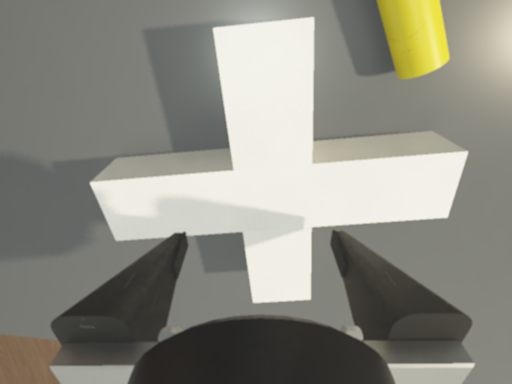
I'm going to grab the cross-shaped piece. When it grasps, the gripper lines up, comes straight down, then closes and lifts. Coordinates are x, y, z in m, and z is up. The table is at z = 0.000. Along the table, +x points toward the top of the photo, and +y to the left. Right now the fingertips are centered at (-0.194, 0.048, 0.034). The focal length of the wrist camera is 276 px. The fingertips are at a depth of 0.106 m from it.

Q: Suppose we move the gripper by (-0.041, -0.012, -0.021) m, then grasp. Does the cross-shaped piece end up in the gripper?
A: Yes.
